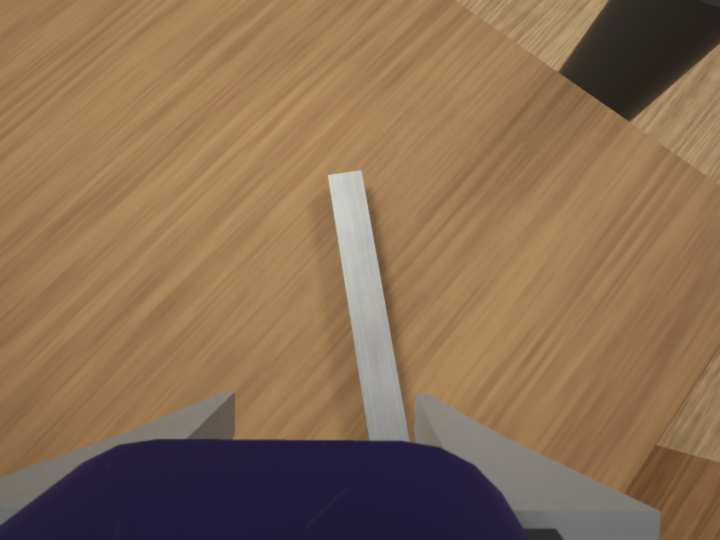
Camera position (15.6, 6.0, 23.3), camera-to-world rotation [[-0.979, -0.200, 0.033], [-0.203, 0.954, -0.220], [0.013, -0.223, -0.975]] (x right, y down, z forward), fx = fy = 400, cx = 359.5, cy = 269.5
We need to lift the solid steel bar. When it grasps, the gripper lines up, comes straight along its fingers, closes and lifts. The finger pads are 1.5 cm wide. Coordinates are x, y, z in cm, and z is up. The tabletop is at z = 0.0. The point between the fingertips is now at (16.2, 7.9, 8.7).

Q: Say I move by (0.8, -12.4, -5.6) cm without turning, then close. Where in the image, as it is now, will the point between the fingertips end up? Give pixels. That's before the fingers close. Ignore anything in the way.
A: (368, 163)

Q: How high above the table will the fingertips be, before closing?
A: 3.1 cm

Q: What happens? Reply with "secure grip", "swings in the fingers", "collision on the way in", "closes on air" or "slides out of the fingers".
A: closes on air
